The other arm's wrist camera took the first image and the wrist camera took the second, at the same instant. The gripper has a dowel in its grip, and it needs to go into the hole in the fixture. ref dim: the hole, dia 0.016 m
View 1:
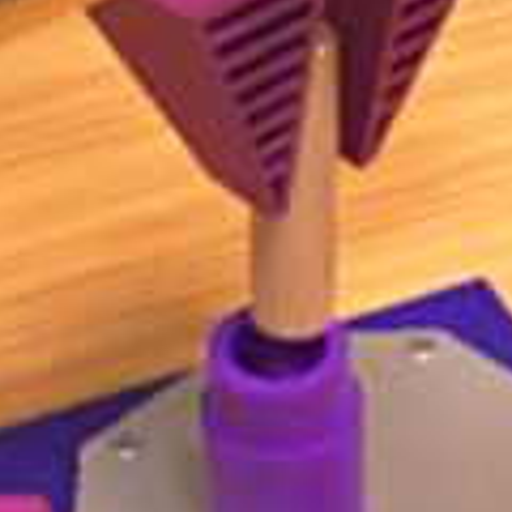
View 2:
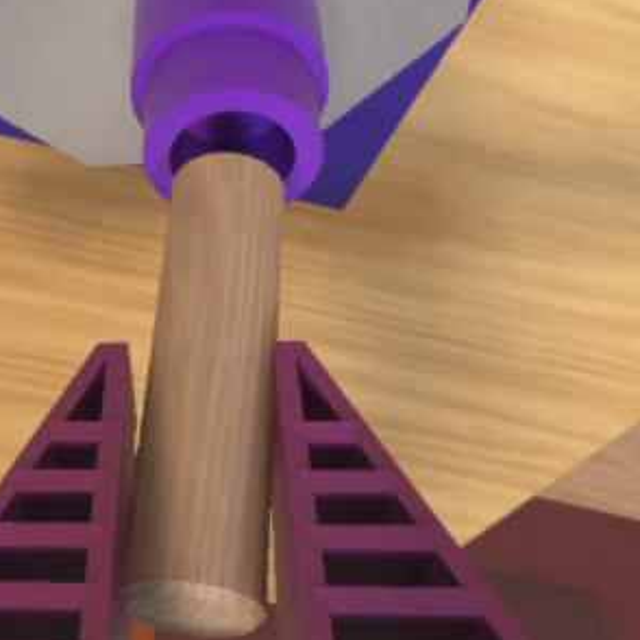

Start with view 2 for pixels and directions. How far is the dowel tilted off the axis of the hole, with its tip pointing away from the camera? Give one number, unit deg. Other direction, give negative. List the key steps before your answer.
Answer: Tip at (228, 185)
30 mm back along its center line: (208, 414)
If it were straight, that would be at (238, 406)
The difference has a component of 8.7 px further from the camera
At about 5.34 px/mm, that's 8.7 / 5.34 = 1.6 mm
Its tail end leans asin(1.6 / 30) = 3° that way, so its tip points nearer to the camera
Answer: -3
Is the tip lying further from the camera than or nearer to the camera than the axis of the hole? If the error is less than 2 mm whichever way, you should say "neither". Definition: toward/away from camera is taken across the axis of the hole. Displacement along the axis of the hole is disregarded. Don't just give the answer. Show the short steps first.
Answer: View 2: tip at (228, 185), hole at (232, 158)
View 1: tip at (293, 317), hole at (278, 346)
Let g be the gap along the axis, d the offset away from view 2's camera, and s the offset to the right in view 2
s ≈ -0.6 mm
In view 2 it looks 3.1 mm out along the axis: 0.7 g + 0.71 d = 3.1
In view 1 it looks 2.6 mm across the axis (right is positive): -0.67 d - 0.74 s = 2.6
Solving: g = 7.7 mm, d = -3.2 mm
Answer: Nearer
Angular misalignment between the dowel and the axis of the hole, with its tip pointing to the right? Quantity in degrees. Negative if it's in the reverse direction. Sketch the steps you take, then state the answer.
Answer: Tip at (228, 185)
30 mm back along its center line: (208, 414)
If it were straight, that would be at (238, 406)
The difference has a component of 31.1 px to the left
At about 10.2 px/mm, that's 31.1 / 10.2 = 3.0 mm
Its tail end leans asin(3.0 / 30) = 6° that way, so its tip points to the right
Answer: +6
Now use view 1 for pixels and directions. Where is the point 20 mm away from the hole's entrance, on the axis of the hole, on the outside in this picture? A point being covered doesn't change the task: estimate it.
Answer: (272, 249)
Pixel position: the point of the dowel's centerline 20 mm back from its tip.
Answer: (292, 208)
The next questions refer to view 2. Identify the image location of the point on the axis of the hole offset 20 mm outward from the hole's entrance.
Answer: (238, 283)
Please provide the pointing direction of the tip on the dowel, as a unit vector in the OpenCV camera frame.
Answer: [0.13, -0.78, 0.61]
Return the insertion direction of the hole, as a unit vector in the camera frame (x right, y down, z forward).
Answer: [0.04, -0.74, 0.67]
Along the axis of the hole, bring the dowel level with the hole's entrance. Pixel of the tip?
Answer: (226, 139)
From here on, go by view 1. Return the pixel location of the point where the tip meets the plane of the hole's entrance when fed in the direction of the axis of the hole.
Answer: (295, 353)
